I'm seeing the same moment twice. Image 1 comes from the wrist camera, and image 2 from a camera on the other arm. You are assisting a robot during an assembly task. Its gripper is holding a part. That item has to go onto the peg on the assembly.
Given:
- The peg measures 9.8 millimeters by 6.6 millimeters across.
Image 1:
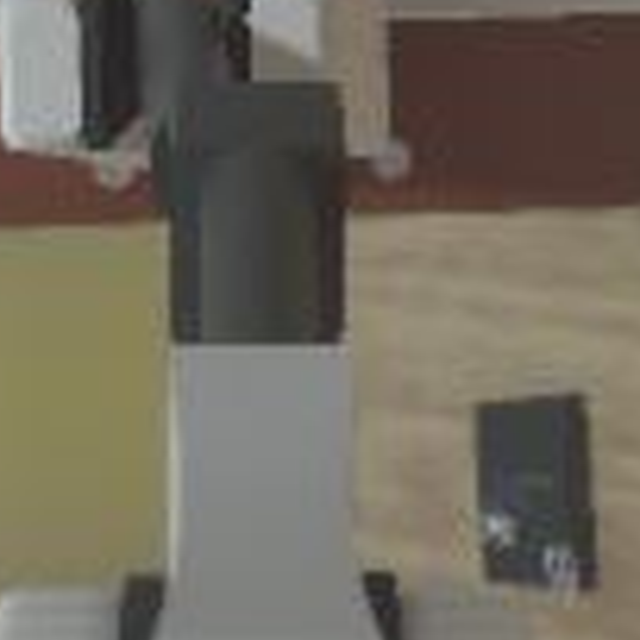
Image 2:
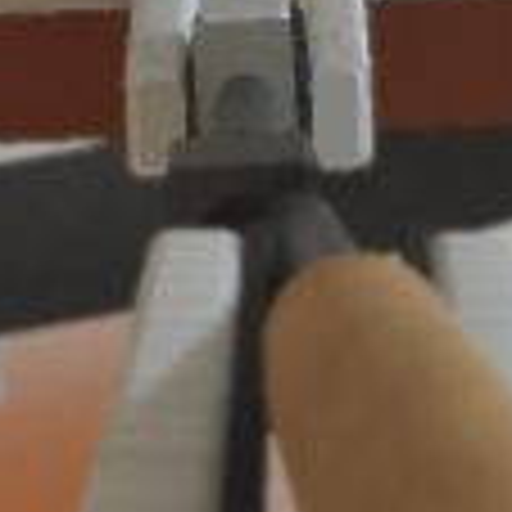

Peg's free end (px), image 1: (196, 168)
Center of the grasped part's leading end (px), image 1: (256, 176)
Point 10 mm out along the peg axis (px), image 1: (205, 238)
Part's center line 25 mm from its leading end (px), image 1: (258, 336)
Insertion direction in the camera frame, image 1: [-0.10, -0.46, 0.88]
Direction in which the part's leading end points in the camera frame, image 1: [-0.02, -0.38, 0.92]
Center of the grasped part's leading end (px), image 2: (243, 254)
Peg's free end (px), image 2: (296, 251)
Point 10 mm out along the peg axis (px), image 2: (286, 231)
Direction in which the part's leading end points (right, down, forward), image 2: [0.03, 0.11, -0.99]
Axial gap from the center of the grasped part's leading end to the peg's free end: 0.12 cm
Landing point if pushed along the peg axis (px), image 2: (244, 257)
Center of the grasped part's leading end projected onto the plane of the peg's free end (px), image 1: (255, 168)
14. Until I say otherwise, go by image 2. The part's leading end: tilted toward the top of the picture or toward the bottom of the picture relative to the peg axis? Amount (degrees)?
5° down
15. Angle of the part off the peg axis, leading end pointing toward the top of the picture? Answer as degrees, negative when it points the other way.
-5
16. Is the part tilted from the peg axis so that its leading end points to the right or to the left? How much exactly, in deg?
4° left
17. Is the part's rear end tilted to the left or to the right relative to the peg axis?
Right
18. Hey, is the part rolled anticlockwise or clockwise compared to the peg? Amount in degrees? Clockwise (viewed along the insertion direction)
1° clockwise
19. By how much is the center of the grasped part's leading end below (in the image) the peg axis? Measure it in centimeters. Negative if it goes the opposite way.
0.04
